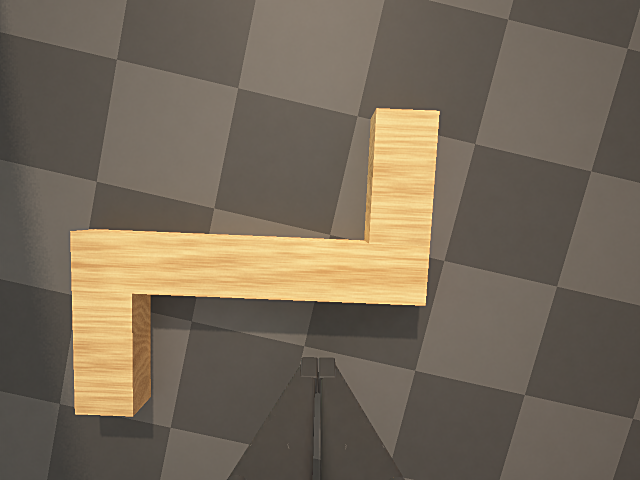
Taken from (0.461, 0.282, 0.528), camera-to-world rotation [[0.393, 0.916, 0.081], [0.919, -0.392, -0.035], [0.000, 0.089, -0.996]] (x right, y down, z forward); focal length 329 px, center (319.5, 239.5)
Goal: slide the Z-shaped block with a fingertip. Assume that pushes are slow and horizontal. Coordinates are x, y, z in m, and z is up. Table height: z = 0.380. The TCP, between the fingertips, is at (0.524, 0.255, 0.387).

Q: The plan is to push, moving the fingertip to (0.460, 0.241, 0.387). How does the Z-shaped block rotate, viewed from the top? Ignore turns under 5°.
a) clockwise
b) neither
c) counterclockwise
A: b

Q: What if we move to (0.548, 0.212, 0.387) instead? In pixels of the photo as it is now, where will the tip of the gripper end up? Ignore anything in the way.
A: (253, 448)
